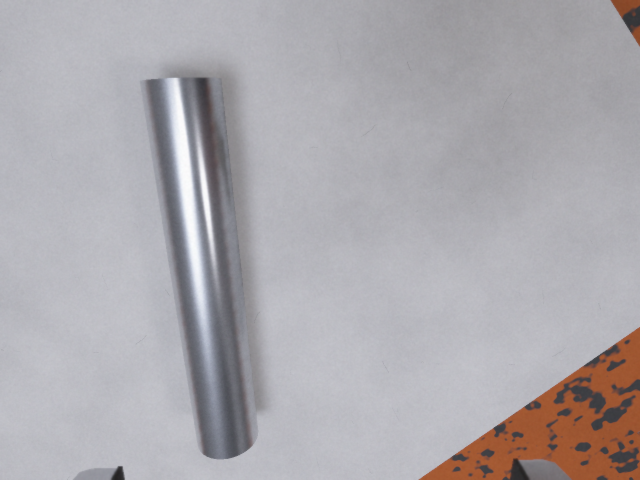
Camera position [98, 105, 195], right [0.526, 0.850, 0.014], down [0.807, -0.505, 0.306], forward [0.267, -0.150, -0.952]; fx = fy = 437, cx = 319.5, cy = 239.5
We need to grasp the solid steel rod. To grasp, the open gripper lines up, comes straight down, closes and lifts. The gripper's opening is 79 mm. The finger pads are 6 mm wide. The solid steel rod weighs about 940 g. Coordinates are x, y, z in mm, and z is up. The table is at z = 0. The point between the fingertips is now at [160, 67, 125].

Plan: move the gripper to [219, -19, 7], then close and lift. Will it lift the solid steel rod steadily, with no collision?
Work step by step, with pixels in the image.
Open fingertips: [161, 436] and [311, 433]
Their height above the table: 7 mm
Way in: clear.
Between the pads: nothing. They close 3 mm to the side of it.
Answer: No.
